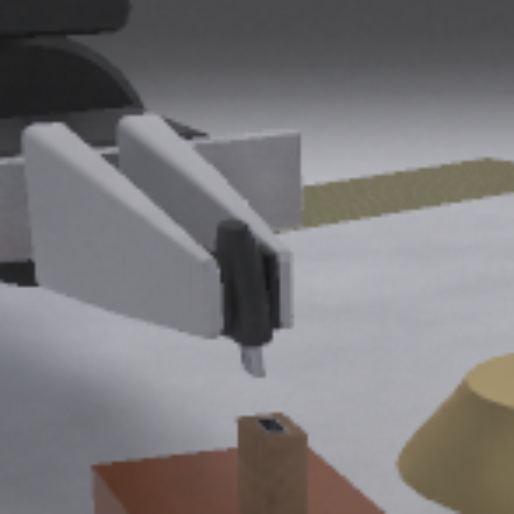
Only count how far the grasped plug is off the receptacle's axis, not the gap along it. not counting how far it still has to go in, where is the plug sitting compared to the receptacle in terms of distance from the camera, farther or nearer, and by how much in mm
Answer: farther, 7.7 mm
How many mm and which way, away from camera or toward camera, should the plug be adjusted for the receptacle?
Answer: 7.7 mm toward the camera.
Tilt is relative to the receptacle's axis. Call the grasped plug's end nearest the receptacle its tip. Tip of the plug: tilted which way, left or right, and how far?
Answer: 7° to the right
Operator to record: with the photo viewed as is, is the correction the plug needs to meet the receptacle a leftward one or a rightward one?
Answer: Rightward
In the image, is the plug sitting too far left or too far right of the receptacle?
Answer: Left
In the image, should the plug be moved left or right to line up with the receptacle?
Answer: Right
